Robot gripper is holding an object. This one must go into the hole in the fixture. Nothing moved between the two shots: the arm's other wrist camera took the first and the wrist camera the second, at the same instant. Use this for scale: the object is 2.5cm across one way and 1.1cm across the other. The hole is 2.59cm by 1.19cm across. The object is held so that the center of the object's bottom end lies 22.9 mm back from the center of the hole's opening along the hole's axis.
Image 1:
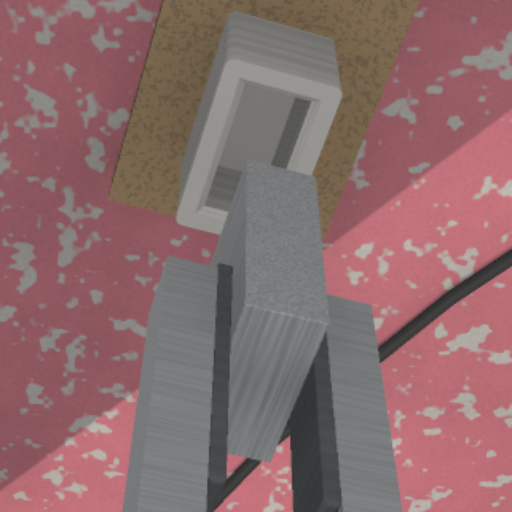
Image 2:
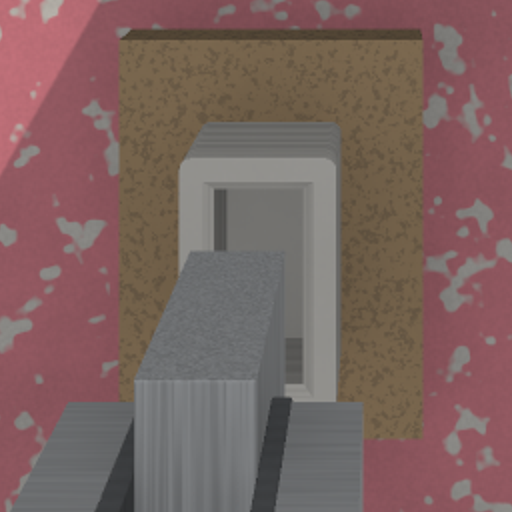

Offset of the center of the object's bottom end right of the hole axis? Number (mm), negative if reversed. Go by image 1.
+0.1
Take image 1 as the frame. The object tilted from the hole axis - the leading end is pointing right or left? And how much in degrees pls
0°
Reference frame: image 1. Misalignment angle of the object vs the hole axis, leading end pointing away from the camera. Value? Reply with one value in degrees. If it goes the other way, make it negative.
0
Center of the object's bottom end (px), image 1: [257, 232]
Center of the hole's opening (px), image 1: [256, 158]
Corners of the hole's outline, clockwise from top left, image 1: [245, 86], [311, 104], [266, 225], [204, 209]
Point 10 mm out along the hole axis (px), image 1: [256, 188]
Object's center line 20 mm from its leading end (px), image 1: [257, 311]
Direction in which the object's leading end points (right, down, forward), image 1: [-0.02, -0.50, 0.87]
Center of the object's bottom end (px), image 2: [238, 358]
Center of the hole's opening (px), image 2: [257, 289]
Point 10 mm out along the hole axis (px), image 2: [250, 318]
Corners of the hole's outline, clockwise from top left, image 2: [212, 191], [302, 191], [302, 387], [212, 387]
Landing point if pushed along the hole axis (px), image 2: [256, 288]
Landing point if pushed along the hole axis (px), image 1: [257, 159]
